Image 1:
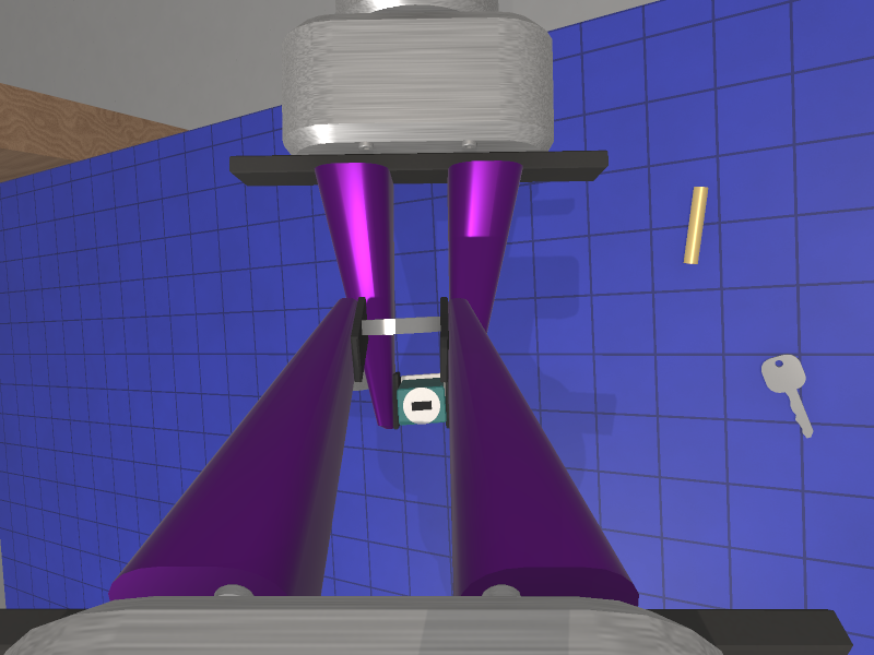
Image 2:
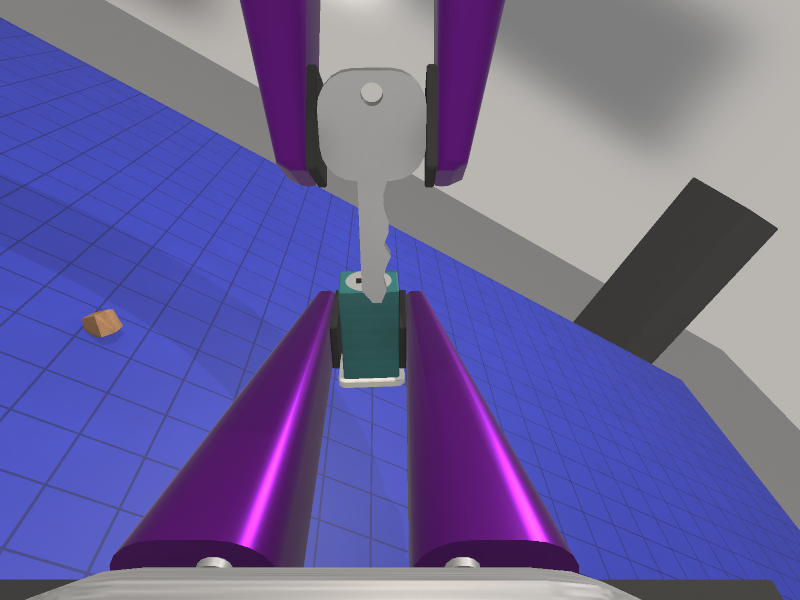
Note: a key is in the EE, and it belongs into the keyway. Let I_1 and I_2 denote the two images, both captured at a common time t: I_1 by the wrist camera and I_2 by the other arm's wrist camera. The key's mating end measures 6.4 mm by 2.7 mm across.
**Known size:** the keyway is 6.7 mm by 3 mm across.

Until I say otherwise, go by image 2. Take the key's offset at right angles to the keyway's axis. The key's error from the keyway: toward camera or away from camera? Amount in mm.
Toward camera, 28.0 mm.
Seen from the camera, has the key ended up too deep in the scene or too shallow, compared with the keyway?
Too shallow
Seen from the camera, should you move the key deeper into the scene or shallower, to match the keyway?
Deeper
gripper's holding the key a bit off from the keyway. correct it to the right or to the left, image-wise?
to the left
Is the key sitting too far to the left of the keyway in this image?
No
